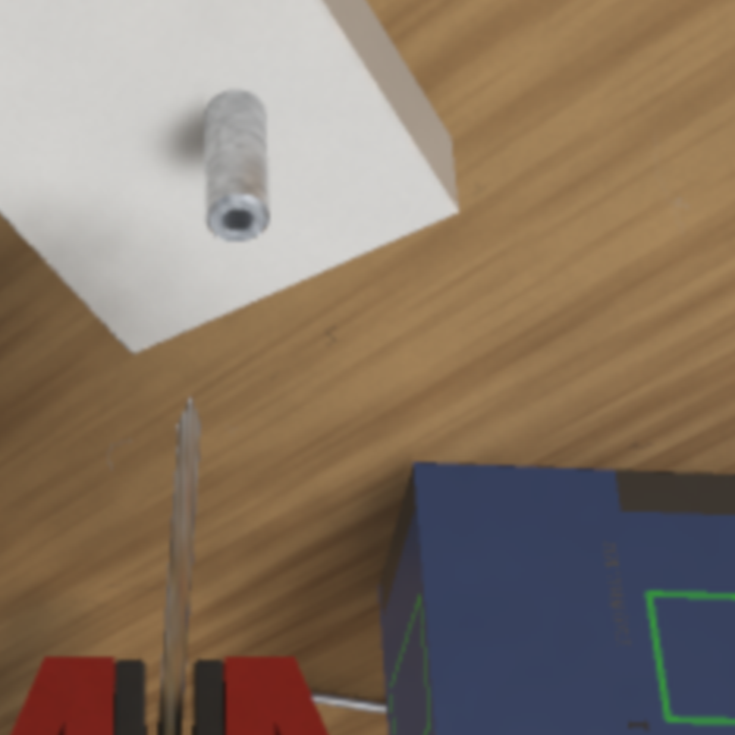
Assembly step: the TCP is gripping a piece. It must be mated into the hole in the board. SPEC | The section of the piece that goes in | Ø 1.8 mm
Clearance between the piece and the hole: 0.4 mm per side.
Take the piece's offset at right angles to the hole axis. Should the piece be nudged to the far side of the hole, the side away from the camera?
No

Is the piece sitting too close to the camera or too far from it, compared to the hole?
Too far

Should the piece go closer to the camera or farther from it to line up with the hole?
Closer

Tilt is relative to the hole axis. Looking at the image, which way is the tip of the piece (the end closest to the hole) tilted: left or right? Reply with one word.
right

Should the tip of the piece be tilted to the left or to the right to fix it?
The tip should be tilted to the left.

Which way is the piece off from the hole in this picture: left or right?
left
